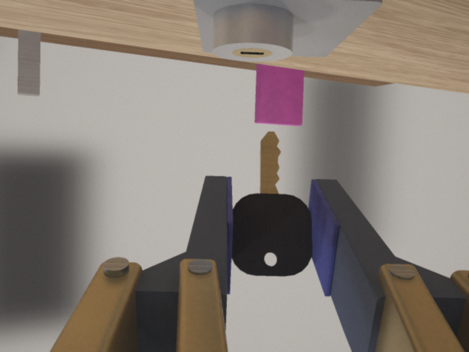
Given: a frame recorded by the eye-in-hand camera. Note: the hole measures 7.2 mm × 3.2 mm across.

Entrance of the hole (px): (252, 53)
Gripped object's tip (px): (270, 132)
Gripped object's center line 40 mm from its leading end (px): (270, 262)
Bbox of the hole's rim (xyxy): [240, 51, 264, 54]
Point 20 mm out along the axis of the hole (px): (250, 118)
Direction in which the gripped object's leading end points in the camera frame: [0.02, -0.97, 0.25]
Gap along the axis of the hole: 24.1 mm
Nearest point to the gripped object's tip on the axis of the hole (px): (249, 131)
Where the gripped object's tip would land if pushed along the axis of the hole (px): (273, 55)
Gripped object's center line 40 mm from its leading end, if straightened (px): (266, 258)
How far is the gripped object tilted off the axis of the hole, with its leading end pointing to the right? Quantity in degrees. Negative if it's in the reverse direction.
-1
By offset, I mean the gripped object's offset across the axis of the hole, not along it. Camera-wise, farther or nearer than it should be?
Farther
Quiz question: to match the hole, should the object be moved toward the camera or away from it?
Toward it
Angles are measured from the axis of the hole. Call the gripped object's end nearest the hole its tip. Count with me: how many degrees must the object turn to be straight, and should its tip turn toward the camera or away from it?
17 degrees, toward the camera.
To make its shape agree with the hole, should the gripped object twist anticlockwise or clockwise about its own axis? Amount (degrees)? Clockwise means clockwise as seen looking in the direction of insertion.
0°
